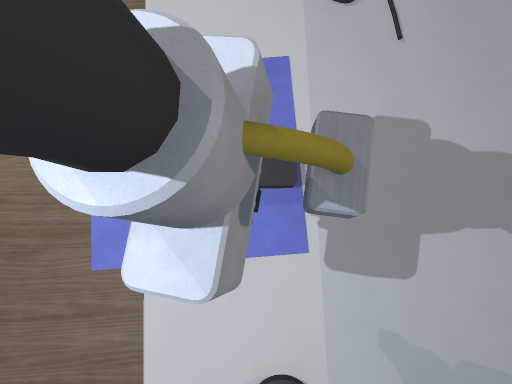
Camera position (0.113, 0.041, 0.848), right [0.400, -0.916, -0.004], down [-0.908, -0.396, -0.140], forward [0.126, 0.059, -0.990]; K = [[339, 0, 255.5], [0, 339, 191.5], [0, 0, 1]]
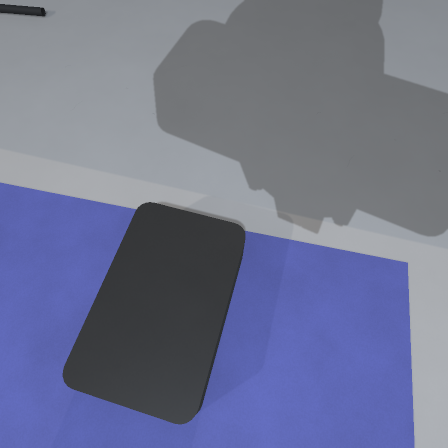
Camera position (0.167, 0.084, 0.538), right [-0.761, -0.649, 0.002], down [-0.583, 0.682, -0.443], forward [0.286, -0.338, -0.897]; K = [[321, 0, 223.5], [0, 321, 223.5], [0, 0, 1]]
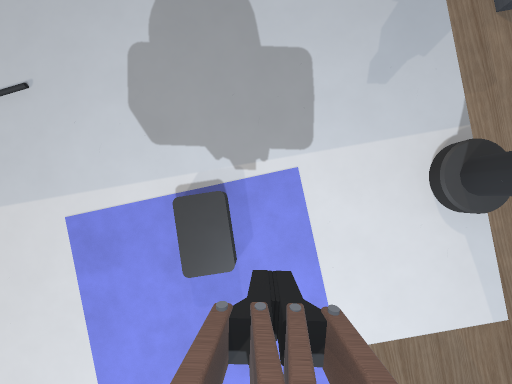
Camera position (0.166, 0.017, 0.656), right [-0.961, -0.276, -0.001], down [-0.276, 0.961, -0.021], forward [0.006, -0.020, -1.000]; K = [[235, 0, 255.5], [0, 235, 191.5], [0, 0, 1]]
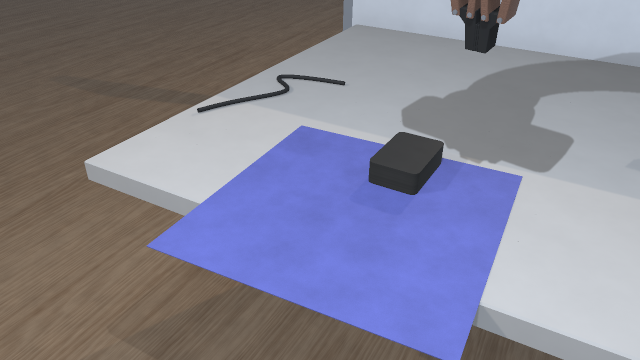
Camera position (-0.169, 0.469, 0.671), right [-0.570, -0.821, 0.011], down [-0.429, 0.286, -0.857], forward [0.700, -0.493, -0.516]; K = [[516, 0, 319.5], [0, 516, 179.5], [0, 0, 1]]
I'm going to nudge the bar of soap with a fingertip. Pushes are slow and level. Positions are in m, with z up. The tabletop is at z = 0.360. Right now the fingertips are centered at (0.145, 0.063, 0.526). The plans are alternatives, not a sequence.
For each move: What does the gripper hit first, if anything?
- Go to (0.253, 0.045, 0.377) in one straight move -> The bar of soap
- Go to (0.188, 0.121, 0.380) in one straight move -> The bar of soap
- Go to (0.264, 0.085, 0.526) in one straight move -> Nothing
